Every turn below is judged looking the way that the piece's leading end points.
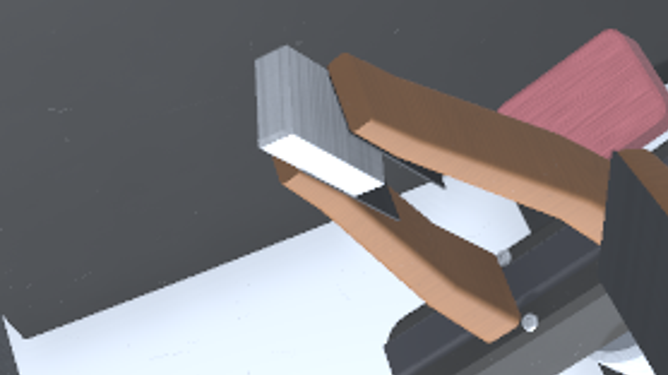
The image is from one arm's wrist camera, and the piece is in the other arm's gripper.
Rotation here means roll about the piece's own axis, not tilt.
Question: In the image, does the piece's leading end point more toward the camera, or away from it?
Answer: toward
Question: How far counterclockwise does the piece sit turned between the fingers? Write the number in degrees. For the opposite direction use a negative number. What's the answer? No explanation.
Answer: 15
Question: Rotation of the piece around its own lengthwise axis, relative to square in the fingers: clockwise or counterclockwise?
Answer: counterclockwise
